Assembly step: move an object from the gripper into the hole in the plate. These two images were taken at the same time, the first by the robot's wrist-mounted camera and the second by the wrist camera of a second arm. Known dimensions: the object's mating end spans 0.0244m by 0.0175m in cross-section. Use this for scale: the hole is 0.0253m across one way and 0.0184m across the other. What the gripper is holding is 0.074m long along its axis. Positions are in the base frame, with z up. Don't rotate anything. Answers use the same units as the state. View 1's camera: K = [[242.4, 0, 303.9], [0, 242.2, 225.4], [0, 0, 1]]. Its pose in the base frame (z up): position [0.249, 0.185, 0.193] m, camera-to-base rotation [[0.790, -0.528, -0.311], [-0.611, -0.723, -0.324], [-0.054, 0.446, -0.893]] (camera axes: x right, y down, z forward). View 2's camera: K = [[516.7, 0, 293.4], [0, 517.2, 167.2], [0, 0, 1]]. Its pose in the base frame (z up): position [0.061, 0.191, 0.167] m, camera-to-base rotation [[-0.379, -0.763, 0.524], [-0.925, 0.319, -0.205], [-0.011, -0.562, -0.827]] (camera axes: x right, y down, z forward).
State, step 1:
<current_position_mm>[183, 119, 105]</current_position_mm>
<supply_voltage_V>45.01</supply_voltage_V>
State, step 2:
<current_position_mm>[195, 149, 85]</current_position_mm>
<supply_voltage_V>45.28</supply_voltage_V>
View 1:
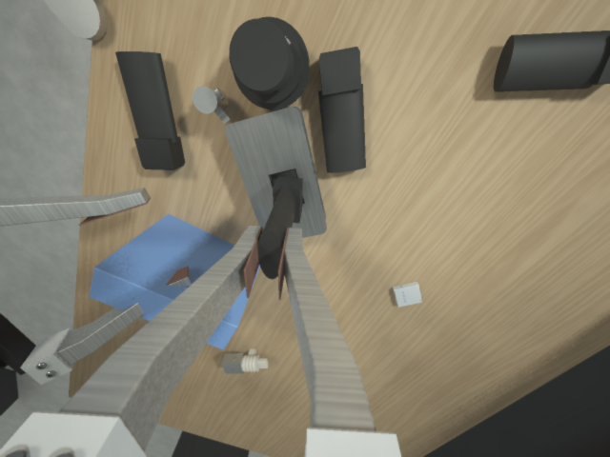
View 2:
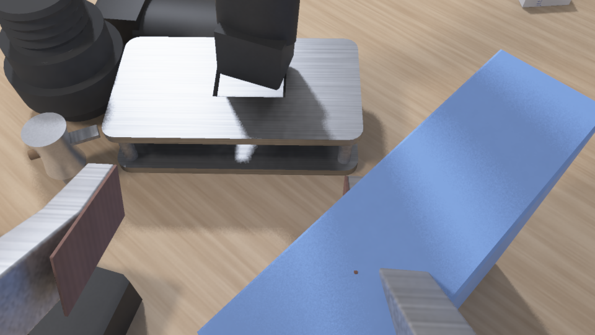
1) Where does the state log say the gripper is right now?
[195, 149, 85]
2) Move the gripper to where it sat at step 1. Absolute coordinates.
[183, 119, 105]
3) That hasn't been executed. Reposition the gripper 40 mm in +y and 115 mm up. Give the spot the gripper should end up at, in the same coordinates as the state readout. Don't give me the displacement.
[195, 189, 200]
